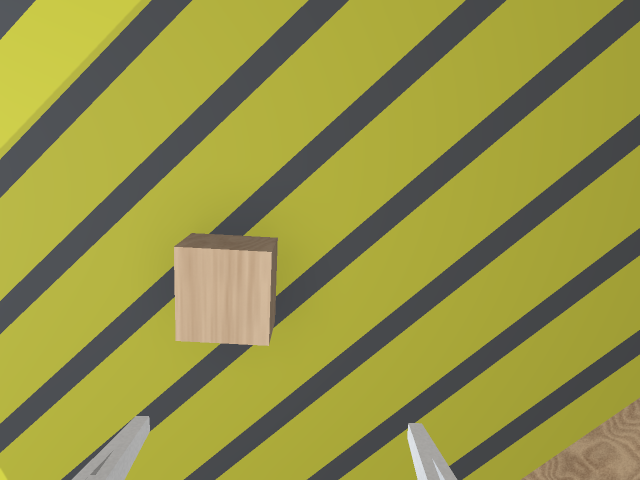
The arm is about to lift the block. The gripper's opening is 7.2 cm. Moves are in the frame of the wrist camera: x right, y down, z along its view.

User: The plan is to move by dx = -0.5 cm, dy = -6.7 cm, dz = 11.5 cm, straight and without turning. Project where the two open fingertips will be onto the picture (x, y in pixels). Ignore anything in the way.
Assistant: (221, 210) and (356, 213)

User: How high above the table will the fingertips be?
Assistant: 2.1 cm

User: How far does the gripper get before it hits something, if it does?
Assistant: All the way

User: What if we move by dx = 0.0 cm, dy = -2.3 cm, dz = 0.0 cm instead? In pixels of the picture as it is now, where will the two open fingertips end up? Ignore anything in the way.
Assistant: (149, 341) and (407, 348)
